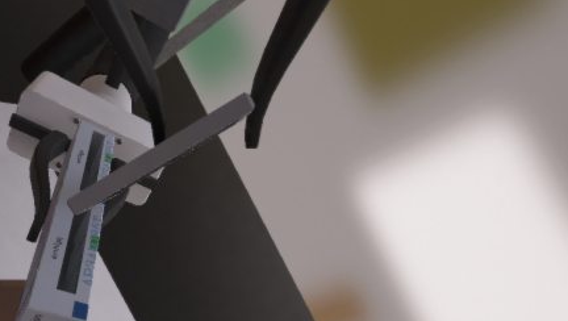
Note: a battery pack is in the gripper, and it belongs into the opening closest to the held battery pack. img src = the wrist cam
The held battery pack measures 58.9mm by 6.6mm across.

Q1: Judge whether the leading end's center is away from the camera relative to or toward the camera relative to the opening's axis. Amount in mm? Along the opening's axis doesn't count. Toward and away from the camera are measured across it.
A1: away, 14 mm

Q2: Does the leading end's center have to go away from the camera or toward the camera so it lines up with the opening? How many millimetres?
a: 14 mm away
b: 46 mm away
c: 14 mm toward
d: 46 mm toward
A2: c

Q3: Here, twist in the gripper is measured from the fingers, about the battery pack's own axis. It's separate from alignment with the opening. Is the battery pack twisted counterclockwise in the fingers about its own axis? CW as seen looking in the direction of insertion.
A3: no

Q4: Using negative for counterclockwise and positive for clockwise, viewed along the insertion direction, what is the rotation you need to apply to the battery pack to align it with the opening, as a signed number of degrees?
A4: -27°

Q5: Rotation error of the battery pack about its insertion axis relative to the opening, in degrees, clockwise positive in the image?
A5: +27

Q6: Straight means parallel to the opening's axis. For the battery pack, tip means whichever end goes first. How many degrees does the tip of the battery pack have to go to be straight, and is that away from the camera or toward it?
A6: 17°, away from the camera

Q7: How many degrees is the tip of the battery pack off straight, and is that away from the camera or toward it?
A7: 17°, toward the camera

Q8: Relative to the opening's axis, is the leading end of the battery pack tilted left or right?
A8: left
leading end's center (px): (91, 199)
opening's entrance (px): (77, 238)
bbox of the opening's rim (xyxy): [56, 193, 93, 294]
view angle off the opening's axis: 46°
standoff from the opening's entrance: 12 mm
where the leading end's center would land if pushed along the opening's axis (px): (82, 217)
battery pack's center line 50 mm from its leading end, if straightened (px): (139, 104)
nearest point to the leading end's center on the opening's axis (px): (86, 220)
